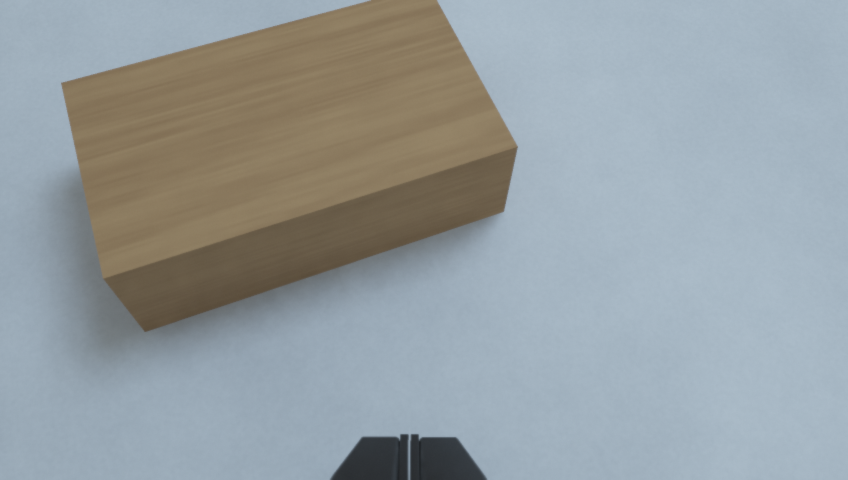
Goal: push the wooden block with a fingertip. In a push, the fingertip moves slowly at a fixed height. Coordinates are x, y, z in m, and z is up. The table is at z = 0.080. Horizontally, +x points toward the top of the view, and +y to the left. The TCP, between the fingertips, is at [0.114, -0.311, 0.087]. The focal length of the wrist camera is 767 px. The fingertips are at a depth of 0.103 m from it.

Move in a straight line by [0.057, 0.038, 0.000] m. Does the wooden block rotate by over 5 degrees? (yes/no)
yes

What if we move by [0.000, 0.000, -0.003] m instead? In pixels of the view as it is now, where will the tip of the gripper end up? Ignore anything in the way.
[409, 468]
